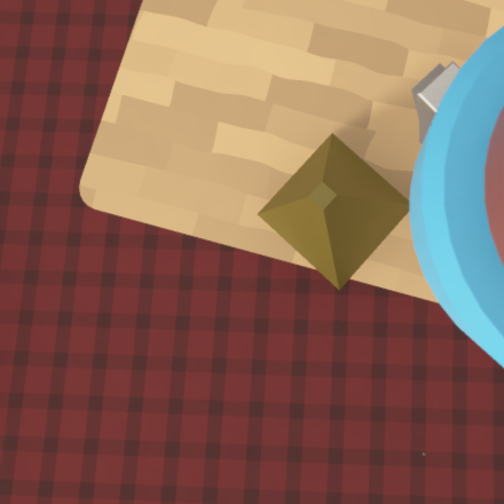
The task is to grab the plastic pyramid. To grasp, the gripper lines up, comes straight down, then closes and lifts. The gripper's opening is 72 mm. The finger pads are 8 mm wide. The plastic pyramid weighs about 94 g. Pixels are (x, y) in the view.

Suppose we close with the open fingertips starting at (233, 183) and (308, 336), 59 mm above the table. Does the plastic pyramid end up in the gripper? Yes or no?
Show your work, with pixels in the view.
Way in: clear.
Between the pads: nothing. They close 16 mm to the side of it.
Answer: No
